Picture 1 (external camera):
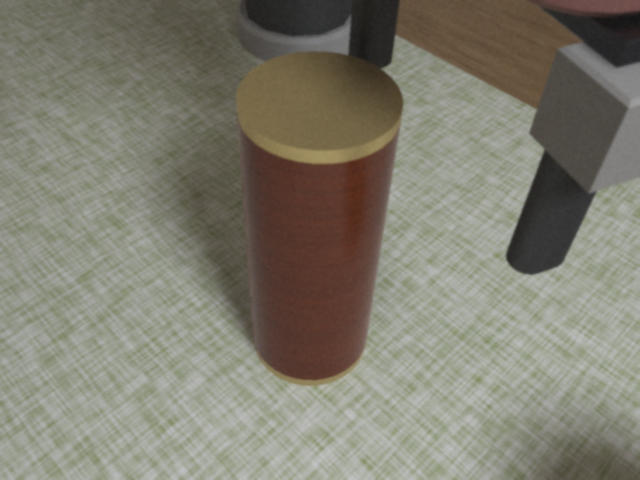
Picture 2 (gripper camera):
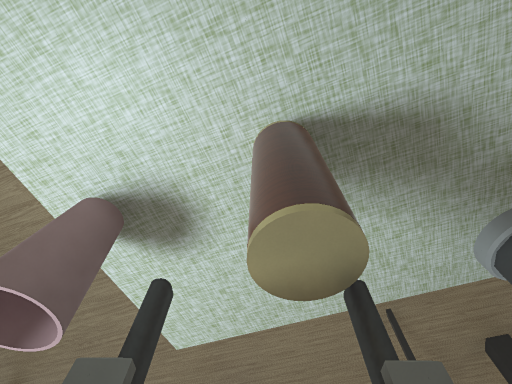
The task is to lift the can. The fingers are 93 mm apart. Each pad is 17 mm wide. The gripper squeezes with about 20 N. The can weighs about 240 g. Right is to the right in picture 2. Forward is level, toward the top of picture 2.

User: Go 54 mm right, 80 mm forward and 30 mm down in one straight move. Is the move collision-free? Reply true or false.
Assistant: true
